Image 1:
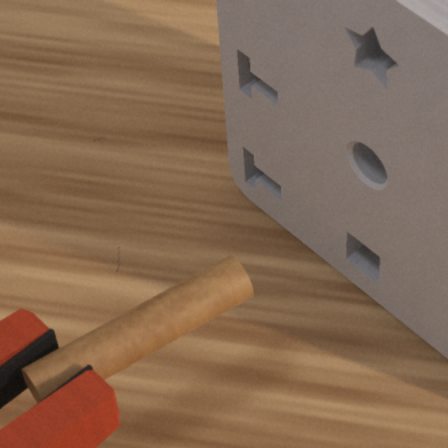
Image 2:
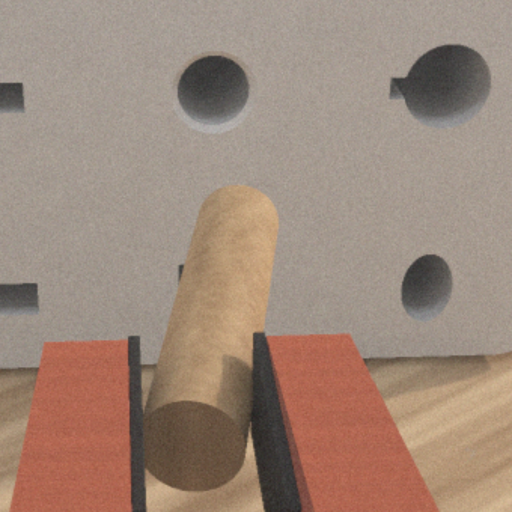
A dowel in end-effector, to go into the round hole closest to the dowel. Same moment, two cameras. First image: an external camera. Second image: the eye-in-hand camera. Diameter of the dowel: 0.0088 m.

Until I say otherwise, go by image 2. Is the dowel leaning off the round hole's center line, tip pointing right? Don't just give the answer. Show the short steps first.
Tip at (238, 222)
30 mm back along its center line: (208, 362)
If it were straight, that would be at (266, 361)
The difference has a component of 56.9 px left
At about 11.27 px/mm, that's 56.9 / 11.27 = 5.0 mm
Its rear end leans asin(5.0 / 30) = 10° that way, so its tip points right
So: yes

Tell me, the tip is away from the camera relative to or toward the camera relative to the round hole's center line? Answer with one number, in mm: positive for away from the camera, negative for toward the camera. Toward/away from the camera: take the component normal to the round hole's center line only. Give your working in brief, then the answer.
Image 2: tip at (238, 222), round hole at (213, 92)
Image 1: tip at (240, 276), round hole at (366, 165)
Let g be the gap along the axis, d the offset away from image 2's camera, and s the offset to the right in image 2
s ≈ -0.3 mm
In image 2 it looks 14.1 mm out along the axis: 0.33 g + 0.95 d = 14.1
In image 1 it looks 30.8 mm out along the axis: 0.88 g + 0.36 d - 0.32 s = 30.8
Solving: g = 33.6 mm, d = 3.2 mm
So: +3.2

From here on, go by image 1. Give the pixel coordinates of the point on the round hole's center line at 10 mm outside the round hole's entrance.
(329, 194)

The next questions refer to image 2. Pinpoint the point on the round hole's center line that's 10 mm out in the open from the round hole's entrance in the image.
(219, 119)

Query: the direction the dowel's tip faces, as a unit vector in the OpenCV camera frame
[0.15, -0.51, 0.85]

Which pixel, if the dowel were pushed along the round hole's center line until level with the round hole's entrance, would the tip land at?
(216, 116)

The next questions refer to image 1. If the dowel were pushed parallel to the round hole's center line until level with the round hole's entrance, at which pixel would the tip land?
(367, 177)
